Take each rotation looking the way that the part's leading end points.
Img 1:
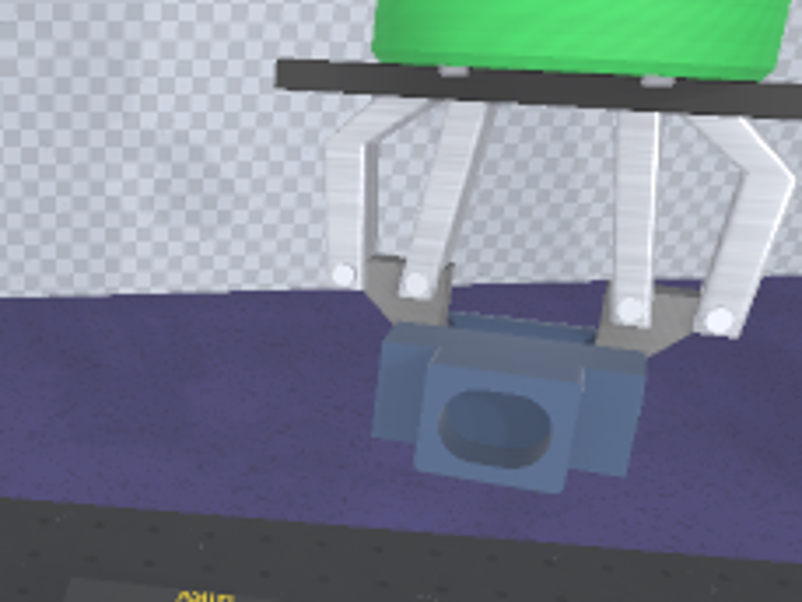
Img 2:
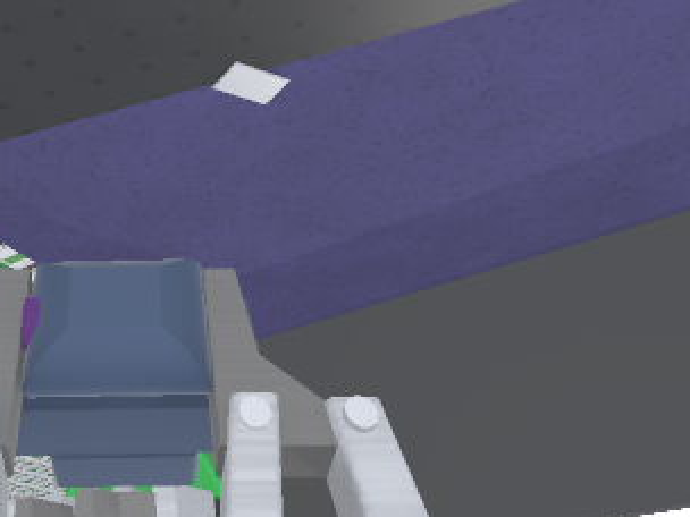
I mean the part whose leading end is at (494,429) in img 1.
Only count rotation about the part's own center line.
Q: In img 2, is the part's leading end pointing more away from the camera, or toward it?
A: Away
